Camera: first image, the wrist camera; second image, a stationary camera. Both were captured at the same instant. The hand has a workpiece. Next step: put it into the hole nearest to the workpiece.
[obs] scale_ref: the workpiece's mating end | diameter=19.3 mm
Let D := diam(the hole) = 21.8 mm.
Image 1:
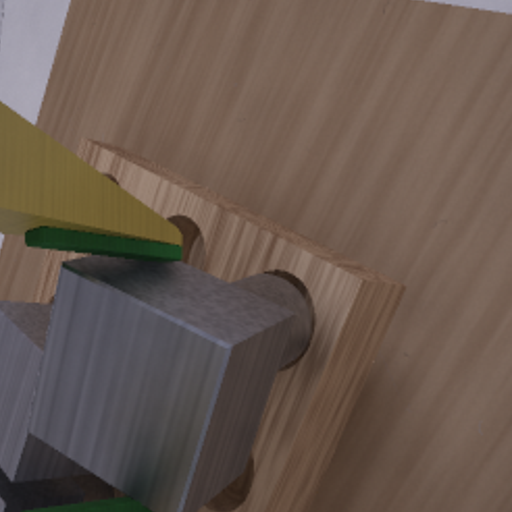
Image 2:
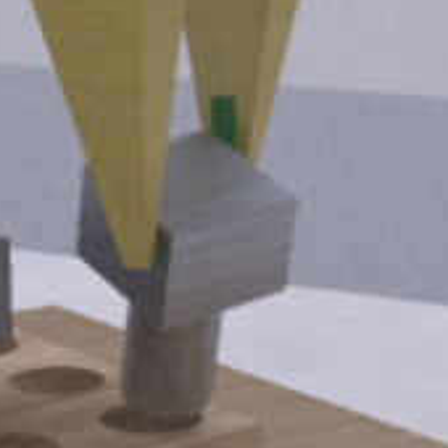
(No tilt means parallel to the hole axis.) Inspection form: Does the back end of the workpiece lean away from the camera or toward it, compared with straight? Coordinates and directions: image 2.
The back end leans 20° toward the camera.

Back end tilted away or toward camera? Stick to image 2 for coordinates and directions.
toward

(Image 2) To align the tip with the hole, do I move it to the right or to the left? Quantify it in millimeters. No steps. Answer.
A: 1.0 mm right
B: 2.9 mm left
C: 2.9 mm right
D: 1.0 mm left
B

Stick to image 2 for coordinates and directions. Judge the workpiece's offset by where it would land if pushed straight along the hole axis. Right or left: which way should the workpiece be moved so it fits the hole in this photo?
left

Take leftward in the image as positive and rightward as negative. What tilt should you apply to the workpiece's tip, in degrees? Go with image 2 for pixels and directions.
-6°

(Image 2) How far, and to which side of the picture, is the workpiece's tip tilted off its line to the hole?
6° to the left

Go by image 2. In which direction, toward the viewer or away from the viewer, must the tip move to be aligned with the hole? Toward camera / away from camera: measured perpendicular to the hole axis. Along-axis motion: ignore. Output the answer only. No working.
Away

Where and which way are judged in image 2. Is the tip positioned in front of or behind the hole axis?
In front
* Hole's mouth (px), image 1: (273, 320)
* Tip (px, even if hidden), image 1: (270, 318)
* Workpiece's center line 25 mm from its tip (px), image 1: (209, 348)
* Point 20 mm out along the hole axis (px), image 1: (206, 316)
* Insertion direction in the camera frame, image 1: [0.74, 0.07, 0.67]
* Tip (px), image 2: (165, 397)
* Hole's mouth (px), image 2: (150, 418)
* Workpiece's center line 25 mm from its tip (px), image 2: (176, 297)
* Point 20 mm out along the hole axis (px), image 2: (150, 324)
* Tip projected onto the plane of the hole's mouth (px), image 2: (165, 420)
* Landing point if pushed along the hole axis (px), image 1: (285, 319)

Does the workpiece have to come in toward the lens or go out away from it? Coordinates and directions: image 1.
out

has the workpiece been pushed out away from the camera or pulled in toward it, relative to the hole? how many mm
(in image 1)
pulled in toward the camera, 3.2 mm
